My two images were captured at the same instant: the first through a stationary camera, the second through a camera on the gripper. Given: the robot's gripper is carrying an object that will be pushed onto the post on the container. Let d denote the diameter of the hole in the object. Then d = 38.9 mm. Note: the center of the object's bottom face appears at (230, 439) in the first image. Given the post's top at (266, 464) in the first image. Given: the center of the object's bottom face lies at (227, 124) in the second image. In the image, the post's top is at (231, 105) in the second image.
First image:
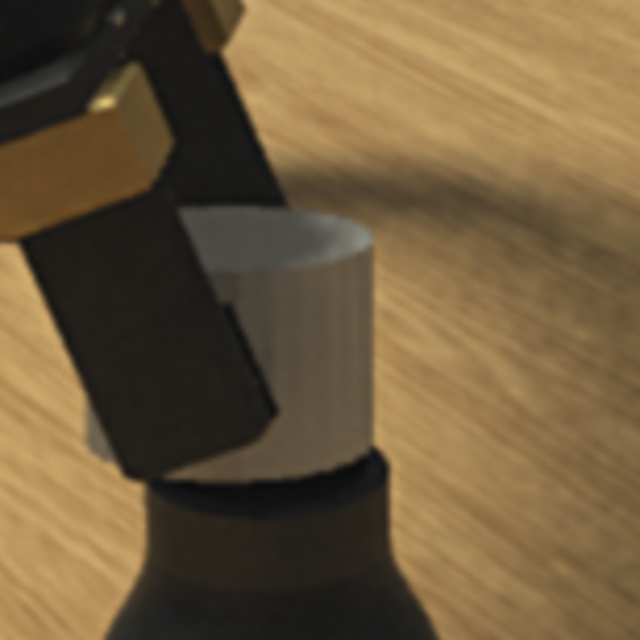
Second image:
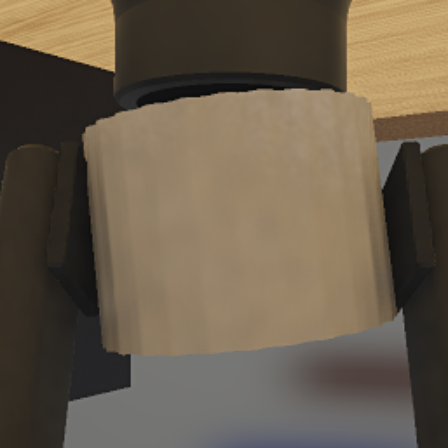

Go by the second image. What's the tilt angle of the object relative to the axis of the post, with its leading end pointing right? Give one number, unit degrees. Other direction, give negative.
-6
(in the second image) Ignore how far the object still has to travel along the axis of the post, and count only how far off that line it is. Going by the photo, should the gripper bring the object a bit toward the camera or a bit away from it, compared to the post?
A bit away from the camera, 5.5 mm.
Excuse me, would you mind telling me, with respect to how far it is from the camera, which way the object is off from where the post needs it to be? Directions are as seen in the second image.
Too near the camera
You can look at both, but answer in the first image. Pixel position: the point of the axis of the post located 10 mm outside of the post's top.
(265, 403)
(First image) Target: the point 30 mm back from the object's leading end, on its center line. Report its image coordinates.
(229, 246)
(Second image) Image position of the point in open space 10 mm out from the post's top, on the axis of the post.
(231, 166)
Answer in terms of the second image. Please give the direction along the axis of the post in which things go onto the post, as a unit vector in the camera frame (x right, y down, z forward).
[0.00, -1.00, 0.06]
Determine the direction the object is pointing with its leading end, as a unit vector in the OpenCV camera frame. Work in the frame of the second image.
[-0.11, -0.99, 0.07]
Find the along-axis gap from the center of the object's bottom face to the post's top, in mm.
4.1 mm
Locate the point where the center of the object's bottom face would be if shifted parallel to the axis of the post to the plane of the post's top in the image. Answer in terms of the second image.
(227, 98)
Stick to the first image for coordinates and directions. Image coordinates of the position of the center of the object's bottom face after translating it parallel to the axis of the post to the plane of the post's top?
(230, 464)
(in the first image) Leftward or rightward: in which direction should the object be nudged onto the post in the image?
Rightward
